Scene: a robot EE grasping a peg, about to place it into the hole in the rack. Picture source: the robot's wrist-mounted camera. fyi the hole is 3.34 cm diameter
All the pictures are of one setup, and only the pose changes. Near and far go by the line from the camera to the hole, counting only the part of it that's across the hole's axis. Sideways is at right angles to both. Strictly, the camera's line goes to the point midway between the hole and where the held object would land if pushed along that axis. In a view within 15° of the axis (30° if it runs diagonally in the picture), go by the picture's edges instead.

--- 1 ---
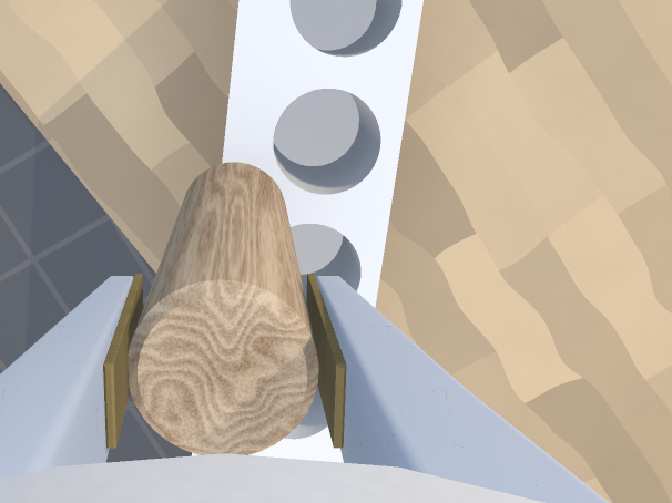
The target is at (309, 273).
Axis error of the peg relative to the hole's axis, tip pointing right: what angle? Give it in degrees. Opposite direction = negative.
0
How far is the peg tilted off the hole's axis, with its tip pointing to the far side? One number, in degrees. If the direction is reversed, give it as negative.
1
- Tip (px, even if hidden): (234, 211)
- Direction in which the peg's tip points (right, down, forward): [0.03, -0.22, 0.98]
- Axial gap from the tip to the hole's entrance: 10 mm

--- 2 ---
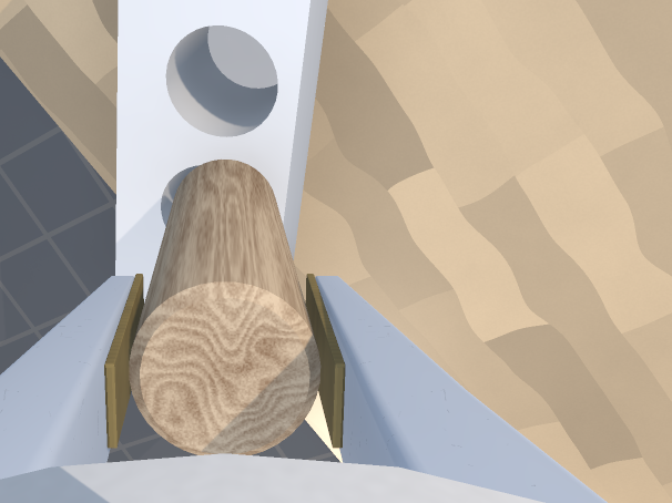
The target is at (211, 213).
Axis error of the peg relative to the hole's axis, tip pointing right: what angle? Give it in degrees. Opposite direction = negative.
-6
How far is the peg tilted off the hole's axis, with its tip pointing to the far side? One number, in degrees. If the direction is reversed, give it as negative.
18
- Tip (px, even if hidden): (224, 208)
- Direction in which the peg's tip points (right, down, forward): [0.00, -0.23, 0.97]
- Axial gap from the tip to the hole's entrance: 5 mm

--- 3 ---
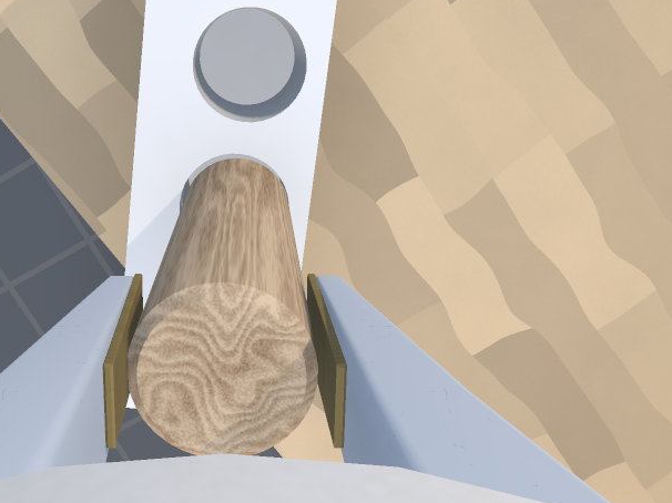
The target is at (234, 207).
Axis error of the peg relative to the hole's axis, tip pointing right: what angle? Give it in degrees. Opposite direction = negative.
1
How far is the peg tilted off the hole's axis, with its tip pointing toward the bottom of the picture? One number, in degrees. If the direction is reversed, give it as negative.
0
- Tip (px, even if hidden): (236, 207)
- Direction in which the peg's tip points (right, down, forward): [0.04, -0.23, 0.97]
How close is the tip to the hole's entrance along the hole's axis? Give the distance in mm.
Unclear from nearly end-on: roughly 0 to 16 mm. A side view would help.
